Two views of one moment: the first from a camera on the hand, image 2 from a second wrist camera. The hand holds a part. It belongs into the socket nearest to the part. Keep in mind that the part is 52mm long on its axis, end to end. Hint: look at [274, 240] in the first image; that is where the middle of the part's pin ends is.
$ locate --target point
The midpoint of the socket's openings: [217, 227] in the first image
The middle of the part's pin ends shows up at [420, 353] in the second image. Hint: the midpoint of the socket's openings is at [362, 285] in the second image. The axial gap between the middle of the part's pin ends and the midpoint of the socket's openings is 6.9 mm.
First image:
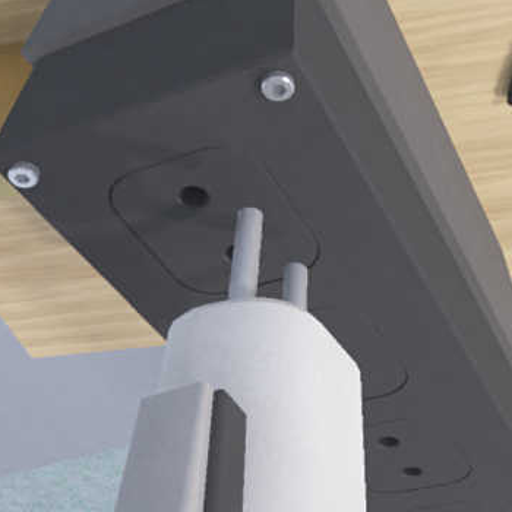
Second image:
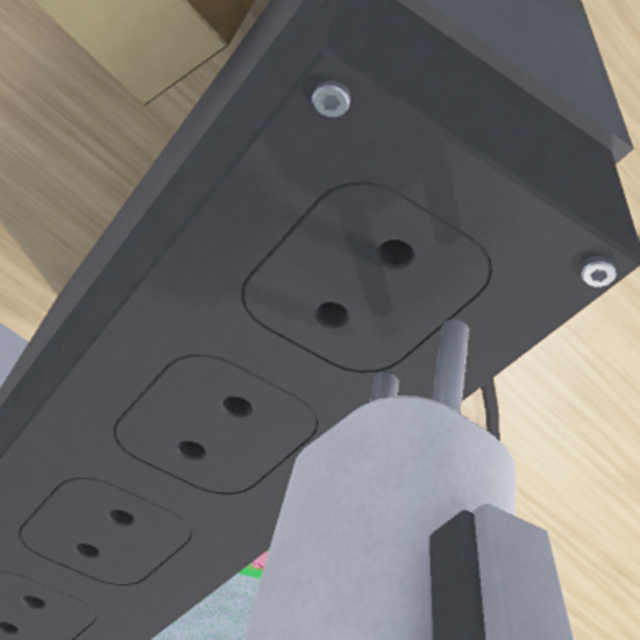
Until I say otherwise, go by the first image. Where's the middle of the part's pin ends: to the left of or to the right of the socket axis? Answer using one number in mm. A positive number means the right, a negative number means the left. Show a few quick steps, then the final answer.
Tip at [274, 240], socket at [217, 227]
Gap along the axis ≈ 6.9 mm
Pushed straight in, it lands at [275, 210]
Its miss has a component of 56.5 px to the right
Scale that way ≈ 5.13 px/mm
Offset = 56.5 / 5.13 = 11.0 mm
Answer: 11.0
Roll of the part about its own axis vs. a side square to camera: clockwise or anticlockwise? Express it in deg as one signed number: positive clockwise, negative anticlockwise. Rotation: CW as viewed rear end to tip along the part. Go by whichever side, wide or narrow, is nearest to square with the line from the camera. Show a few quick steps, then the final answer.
Across its tip, its midline runs from [263, 243] to [284, 238]
Square to the camera, that would run from [262, 240] to [285, 241]
So it's rolled about 28° anticlockwise
Answer: -28
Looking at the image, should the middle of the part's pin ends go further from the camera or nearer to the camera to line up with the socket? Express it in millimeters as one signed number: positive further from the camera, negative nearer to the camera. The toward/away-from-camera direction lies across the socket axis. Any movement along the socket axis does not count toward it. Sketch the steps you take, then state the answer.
The first image: tip at [274, 240], socket at [217, 227]
The second image: tip at [420, 353], socket at [362, 285]
Let g be the gap along the axis, d the offset away from the first image's camera, and s the offset to the right in the first image
s ≈ 11.0 mm
In the first image it looks 1.3 mm out along the axis: 0.8 g + 0.6 d - 0.03 s = 1.3
In the second image it looks 11.1 mm across the axis (right is positive): -0.85 d + 0.52 s = 11.1
Solving: g = 6.8 mm, d = -6.3 mm
Answer: 6.3
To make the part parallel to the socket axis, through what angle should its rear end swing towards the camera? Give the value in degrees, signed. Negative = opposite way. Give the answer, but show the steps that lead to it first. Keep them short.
If it were straight, the part would be seen about 53° from end-on
It's seen about 59° from end-on
Its rear end leans 59 - 53 = 6° further from the camera, so its tip points nearer to the camera
Answer: 6
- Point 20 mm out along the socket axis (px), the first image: [204, 326]
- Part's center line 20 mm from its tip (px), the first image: [266, 356]
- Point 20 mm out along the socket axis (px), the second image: [346, 389]
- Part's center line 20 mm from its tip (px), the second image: [400, 471]
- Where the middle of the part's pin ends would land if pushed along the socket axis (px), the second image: [422, 320]
